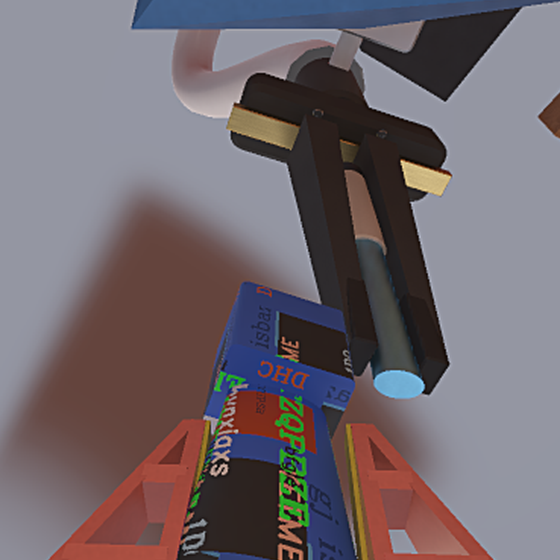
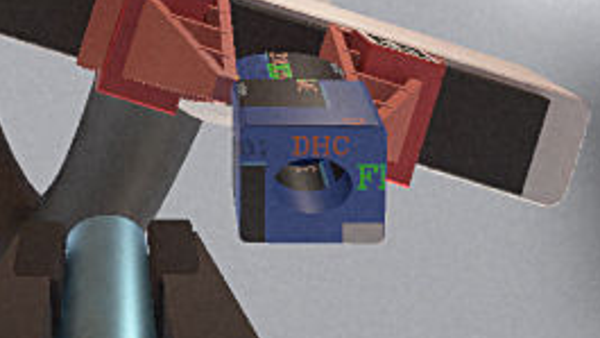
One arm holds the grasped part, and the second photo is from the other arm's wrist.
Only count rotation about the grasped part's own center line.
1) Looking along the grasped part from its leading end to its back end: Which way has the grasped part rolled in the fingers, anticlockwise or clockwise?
Anticlockwise
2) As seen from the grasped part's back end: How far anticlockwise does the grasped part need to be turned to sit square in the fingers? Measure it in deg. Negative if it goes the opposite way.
18
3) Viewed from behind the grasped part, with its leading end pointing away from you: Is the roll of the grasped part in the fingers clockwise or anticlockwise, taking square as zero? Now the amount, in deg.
Clockwise, 18°
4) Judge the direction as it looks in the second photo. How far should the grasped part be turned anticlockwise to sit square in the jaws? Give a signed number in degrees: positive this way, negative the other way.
-18
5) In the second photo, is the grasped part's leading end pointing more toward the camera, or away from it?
Toward
